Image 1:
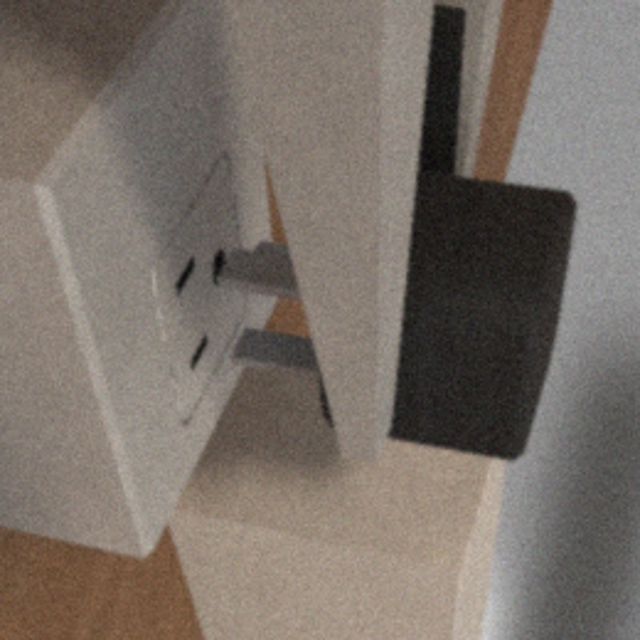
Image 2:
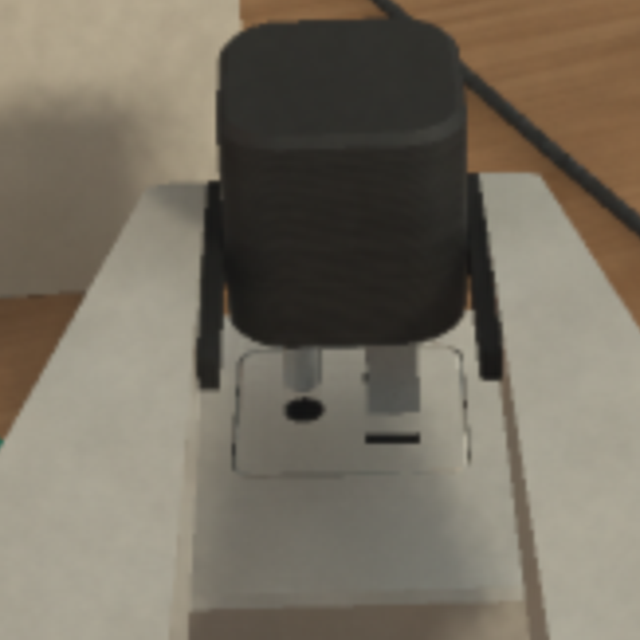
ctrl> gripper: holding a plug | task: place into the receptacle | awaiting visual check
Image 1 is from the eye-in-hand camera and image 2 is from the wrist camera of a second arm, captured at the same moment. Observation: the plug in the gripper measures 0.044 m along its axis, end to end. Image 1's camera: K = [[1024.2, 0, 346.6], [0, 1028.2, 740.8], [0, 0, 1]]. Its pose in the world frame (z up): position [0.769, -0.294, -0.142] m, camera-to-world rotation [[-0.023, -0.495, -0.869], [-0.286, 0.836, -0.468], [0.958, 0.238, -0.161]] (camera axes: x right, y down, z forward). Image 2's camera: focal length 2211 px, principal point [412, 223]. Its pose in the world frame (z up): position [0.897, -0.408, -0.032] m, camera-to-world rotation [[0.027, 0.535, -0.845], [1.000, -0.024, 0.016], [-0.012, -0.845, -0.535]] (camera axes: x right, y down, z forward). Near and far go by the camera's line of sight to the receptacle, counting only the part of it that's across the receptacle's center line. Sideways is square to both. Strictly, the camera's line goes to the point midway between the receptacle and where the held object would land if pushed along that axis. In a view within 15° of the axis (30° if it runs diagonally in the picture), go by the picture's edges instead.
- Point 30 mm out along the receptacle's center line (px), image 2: [344, 207]
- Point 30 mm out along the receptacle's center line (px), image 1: [405, 328]
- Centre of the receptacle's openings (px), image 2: [350, 408]
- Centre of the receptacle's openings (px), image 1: [205, 292]
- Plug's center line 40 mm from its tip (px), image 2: [340, 102]
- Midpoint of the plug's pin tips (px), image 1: [243, 284]
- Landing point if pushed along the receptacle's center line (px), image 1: [202, 277]
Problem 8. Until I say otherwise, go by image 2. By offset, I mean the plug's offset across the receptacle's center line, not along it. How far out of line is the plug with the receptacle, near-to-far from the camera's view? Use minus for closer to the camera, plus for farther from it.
-3 mm
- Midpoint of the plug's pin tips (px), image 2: [350, 381]
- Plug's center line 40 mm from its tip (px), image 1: [521, 329]
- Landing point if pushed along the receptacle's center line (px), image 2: [351, 421]
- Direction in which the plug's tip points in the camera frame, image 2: [0.01, 0.84, 0.55]
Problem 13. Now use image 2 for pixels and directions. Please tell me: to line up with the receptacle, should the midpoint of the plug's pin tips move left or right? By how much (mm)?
0 mm
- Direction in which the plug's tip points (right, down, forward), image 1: [-0.96, -0.23, 0.18]
